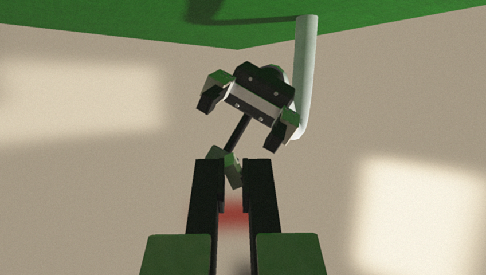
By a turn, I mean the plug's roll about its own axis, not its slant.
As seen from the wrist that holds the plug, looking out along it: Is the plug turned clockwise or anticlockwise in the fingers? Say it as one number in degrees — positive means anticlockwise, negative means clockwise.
+23.2
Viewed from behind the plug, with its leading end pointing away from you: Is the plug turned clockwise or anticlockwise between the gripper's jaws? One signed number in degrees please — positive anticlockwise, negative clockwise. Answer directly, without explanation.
+23.2
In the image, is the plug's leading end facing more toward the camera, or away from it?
Away
